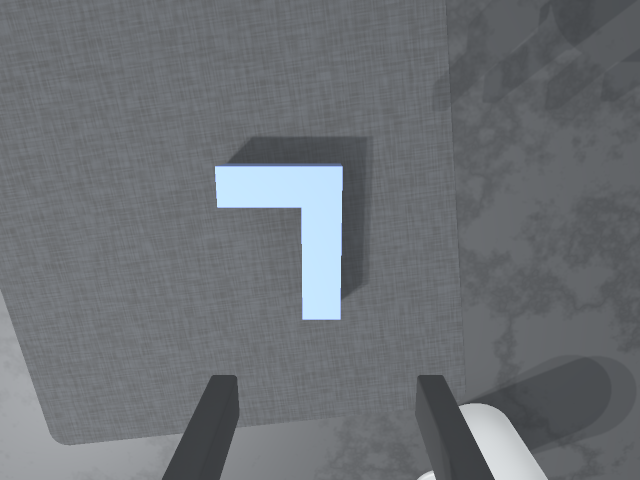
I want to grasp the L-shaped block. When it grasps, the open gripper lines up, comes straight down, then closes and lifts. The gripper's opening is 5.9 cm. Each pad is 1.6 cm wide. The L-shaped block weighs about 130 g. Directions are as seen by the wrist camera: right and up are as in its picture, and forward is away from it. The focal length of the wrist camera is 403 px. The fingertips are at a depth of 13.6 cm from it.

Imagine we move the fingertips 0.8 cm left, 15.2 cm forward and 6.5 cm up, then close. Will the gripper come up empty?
No.

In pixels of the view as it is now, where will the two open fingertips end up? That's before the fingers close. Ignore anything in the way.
(270, 222) and (353, 221)
